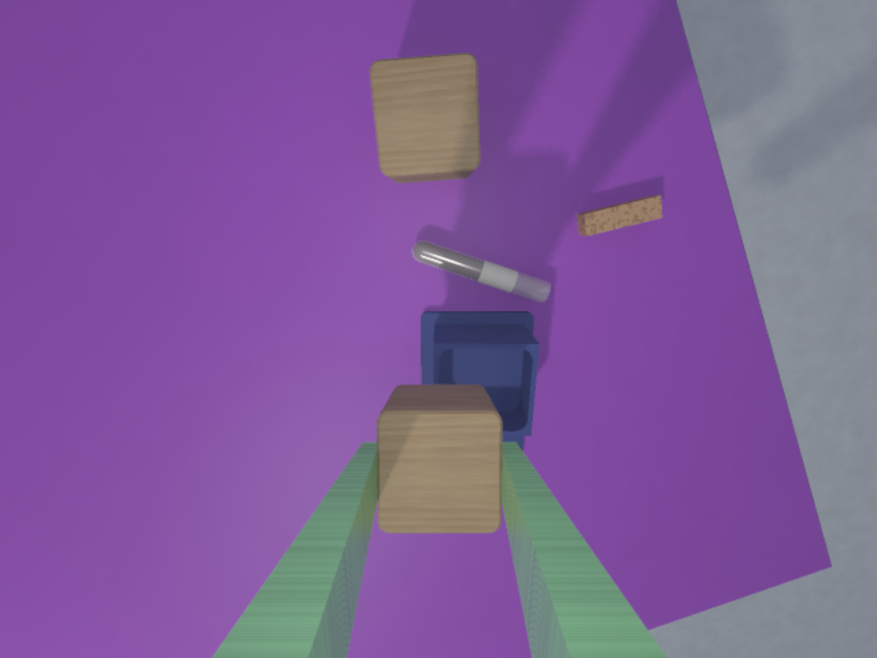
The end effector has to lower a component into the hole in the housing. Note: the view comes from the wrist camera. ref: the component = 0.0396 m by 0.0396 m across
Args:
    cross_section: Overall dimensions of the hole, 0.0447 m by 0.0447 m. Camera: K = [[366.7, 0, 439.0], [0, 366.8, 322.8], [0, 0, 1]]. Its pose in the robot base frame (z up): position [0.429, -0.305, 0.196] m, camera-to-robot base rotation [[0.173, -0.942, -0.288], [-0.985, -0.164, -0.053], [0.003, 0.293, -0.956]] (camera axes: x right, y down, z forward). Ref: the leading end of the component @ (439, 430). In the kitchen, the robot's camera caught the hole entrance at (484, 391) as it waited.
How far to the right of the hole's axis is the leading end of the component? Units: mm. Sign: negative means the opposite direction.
-22.6

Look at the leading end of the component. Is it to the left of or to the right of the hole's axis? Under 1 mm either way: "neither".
left

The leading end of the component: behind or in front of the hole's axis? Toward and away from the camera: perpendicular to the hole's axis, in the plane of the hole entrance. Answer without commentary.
behind

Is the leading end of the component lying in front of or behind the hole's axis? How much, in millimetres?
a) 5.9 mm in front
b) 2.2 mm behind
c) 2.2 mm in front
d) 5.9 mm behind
b

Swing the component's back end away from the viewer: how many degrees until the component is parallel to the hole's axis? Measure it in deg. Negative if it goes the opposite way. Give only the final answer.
15

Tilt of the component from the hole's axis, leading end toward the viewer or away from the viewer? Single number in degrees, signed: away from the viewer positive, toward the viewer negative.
15

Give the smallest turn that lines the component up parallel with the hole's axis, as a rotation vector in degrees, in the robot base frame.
[3, -15, 0]

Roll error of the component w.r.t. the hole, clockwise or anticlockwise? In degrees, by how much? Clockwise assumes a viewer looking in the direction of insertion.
0°

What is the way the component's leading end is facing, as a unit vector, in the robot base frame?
[-0.25, -0.05, -0.97]

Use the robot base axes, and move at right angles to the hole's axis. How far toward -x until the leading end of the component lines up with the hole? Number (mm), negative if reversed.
-8.9

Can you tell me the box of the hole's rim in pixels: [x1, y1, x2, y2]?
[438, 348, 533, 431]

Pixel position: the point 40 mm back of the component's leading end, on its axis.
(439, 471)

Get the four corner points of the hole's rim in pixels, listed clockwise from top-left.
(438, 348), (533, 348), (526, 431), (438, 431)

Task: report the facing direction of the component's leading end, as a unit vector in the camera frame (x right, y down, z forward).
[0.00, -0.04, 1.00]

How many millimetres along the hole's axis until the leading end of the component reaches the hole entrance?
25.2 mm

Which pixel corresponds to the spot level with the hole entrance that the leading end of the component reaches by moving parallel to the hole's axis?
(439, 400)

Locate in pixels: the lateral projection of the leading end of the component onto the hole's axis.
(491, 419)

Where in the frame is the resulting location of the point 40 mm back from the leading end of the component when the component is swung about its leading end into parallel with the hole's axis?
(439, 501)
